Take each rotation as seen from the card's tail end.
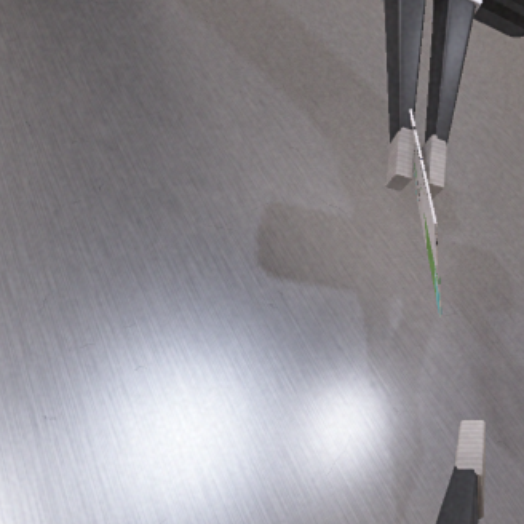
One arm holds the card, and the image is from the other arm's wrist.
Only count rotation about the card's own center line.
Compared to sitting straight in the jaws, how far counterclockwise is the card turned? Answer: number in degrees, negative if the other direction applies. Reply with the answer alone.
-24
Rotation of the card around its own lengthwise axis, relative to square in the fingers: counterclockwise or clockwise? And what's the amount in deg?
Clockwise, 24 degrees
